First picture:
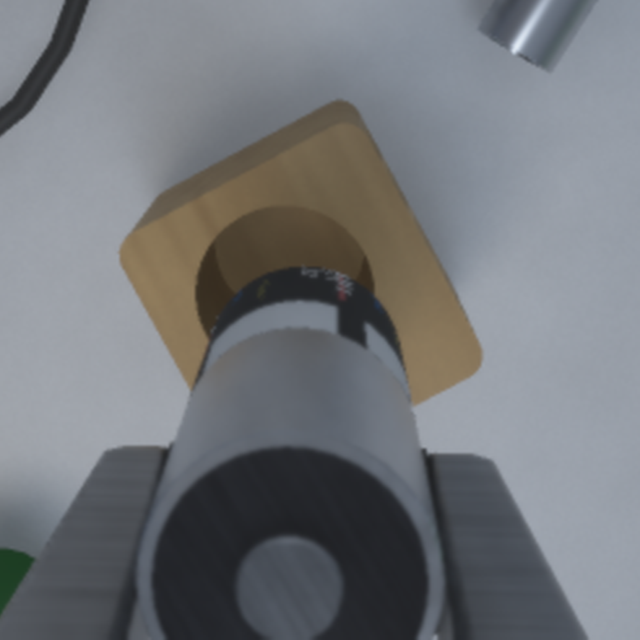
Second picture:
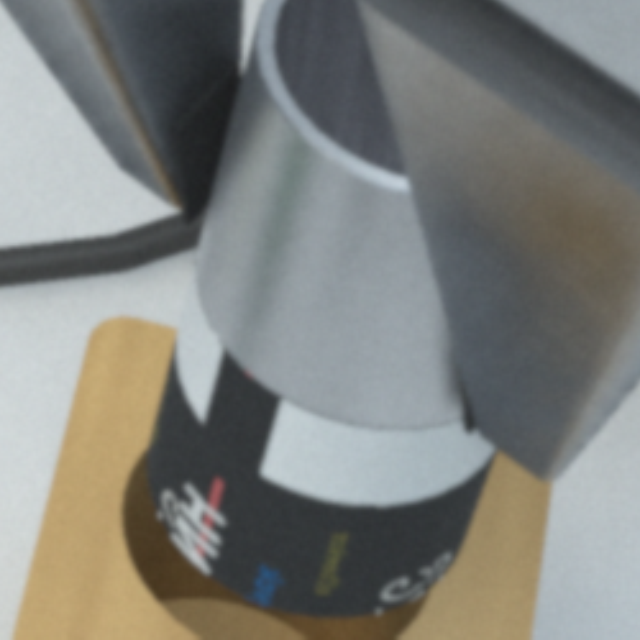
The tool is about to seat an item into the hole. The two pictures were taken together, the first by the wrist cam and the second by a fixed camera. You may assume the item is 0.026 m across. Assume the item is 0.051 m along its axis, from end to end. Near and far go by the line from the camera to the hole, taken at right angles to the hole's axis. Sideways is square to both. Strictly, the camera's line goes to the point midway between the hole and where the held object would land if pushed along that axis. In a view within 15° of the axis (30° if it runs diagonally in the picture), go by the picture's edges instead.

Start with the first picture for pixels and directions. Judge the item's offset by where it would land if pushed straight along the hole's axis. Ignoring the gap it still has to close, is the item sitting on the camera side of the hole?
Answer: No
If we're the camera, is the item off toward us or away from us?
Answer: away from us
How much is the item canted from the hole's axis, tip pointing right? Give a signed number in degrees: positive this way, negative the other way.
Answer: 1
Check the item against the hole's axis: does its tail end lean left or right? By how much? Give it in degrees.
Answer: 1° left
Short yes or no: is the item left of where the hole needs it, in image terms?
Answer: No
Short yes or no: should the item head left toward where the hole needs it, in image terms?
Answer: Yes
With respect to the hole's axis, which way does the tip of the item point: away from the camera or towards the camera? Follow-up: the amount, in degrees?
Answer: 0°
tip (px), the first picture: [304, 361]
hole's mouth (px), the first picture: [284, 294]
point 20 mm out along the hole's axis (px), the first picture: [280, 341]
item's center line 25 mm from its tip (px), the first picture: [298, 446]
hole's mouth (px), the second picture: [278, 532]
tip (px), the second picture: [307, 485]
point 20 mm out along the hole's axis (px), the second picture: [326, 386]
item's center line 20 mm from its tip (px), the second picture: [355, 327]
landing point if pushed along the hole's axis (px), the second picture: [273, 587]
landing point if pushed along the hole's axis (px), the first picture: [305, 325]
